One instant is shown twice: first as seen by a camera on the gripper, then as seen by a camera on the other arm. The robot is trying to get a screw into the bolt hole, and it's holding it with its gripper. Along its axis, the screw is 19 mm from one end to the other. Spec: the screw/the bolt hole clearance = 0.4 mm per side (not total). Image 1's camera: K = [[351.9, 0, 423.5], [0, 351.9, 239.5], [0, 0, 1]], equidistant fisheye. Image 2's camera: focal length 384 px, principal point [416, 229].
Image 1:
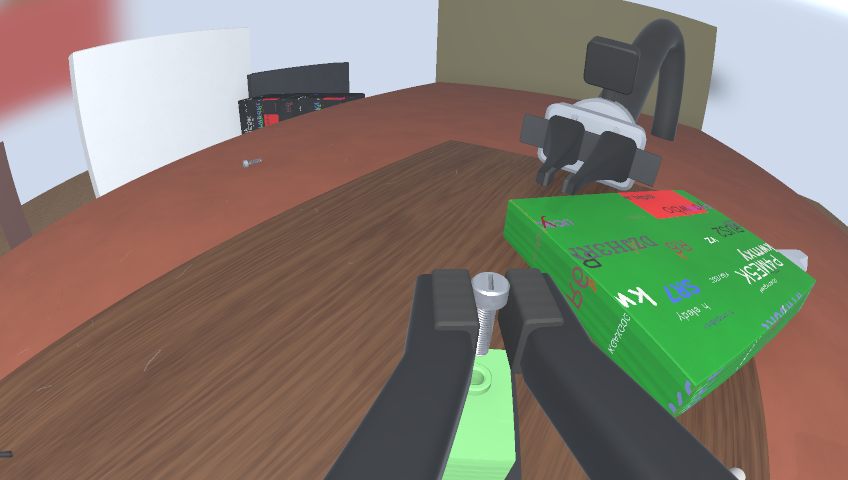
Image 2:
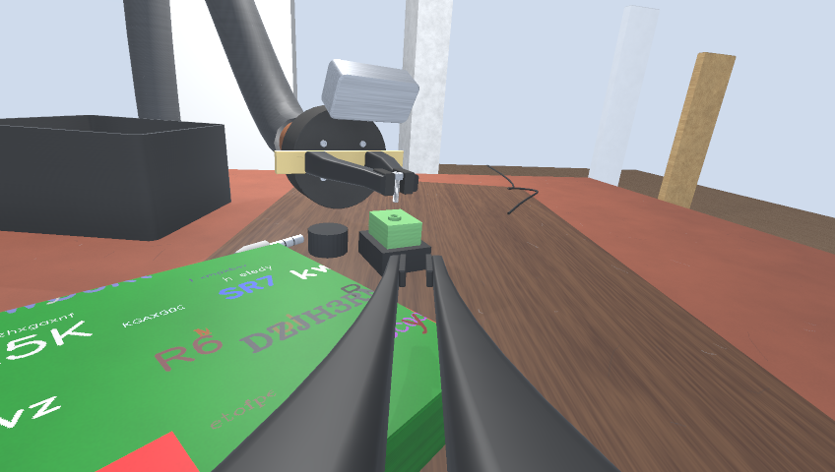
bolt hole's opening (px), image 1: [474, 375]
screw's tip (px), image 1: [479, 350]
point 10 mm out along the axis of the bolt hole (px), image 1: [480, 348]
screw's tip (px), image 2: [395, 201]
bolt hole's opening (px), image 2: [394, 215]
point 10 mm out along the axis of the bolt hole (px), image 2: [395, 201]
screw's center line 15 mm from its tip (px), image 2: [396, 179]
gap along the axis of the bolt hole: 9.6 mm
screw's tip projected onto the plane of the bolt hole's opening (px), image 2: [394, 215]
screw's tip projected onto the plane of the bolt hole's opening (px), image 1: [474, 376]

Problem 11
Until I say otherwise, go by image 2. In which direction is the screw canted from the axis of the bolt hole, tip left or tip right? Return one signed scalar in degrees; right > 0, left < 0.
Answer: -1

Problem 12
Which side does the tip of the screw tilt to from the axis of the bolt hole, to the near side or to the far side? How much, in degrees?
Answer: 0°
